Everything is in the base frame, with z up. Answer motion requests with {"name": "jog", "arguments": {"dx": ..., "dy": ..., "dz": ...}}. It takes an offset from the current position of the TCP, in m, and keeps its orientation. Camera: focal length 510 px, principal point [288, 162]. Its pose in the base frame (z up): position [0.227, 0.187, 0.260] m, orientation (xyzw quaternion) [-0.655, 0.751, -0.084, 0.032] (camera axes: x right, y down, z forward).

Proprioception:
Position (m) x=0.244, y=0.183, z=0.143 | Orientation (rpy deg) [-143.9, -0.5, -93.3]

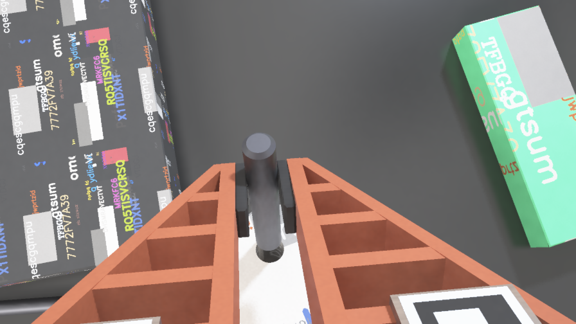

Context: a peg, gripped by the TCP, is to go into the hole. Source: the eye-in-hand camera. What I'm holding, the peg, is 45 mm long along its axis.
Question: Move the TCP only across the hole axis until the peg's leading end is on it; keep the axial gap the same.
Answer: {"name": "jog", "arguments": {"dx": -0.001, "dy": 0.000, "dz": 0.001}}
